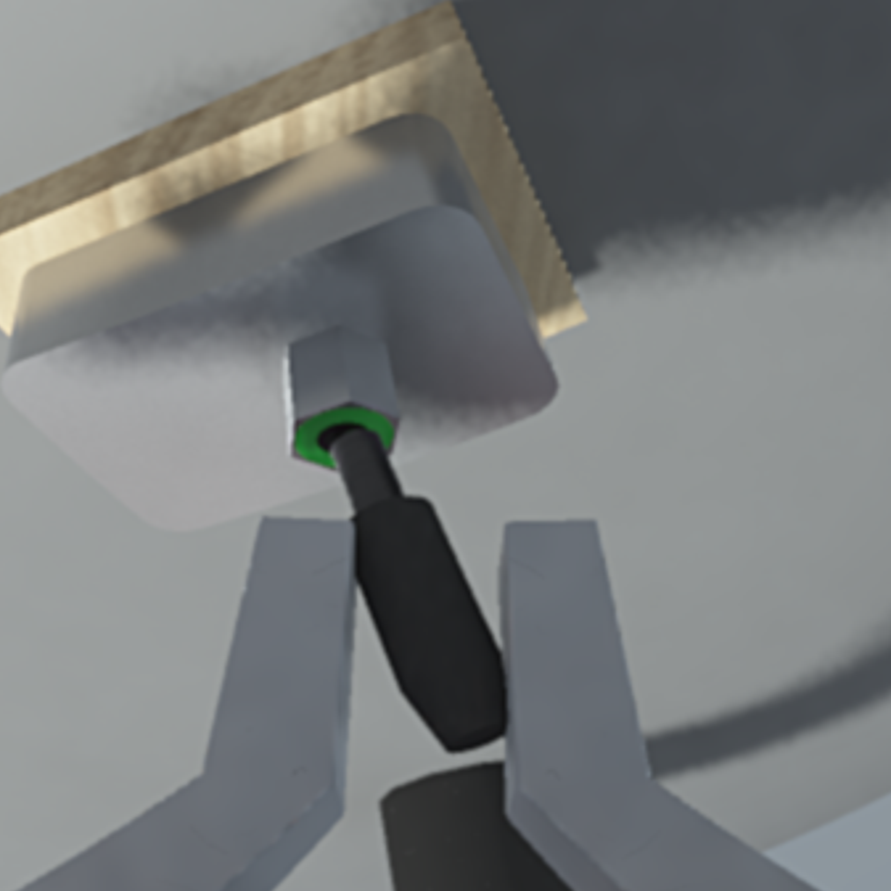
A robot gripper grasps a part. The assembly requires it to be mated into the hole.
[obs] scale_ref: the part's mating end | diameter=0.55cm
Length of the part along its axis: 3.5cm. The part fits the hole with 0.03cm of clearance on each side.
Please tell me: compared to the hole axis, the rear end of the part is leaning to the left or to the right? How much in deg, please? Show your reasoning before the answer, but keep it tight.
Tip at (353, 439)
30 mm back along its center line: (458, 689)
If it were straight, that would be at (396, 702)
The difference has a component of 63.5 px to the right
At about 11.51 px/mm, that's 63.5 / 11.51 = 5.5 mm
Its rear end leans asin(5.5 / 30) = 11° that way, so its tip points to the left
Final answer: 11 degrees right

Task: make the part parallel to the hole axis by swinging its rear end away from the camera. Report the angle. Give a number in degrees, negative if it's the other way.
-1

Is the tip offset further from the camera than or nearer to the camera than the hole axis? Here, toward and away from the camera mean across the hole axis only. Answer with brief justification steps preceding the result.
Tip at (353, 439), hole at (344, 438)
Gap along the axis ≈ 2.4 mm
Pushed straight in, it lands at (351, 421)
Its miss has a component of 15.8 px nearer to the camera
Scale that way ≈ 5.46 px/mm
Offset = 15.8 / 5.46 = 2.9 mm
Final answer: nearer

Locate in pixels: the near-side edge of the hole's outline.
(341, 421)

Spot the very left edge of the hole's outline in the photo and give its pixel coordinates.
(316, 441)

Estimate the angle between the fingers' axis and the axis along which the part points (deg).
21
